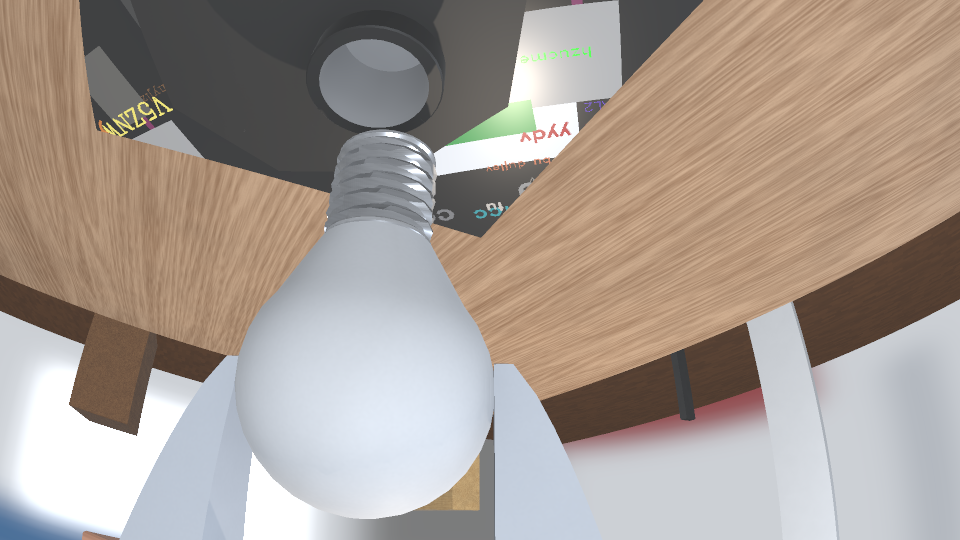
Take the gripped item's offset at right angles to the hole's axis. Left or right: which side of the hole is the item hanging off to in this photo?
right
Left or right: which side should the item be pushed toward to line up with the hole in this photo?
left
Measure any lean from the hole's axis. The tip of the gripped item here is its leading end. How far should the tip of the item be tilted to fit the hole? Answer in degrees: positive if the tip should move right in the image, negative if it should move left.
+2°
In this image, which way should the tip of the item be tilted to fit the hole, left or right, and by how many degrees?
Right, 2 degrees
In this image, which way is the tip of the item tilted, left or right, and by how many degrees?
Left, 2 degrees
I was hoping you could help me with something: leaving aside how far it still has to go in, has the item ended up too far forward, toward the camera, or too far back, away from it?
back
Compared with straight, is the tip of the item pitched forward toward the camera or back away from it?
The tip is pitched forward toward the camera.
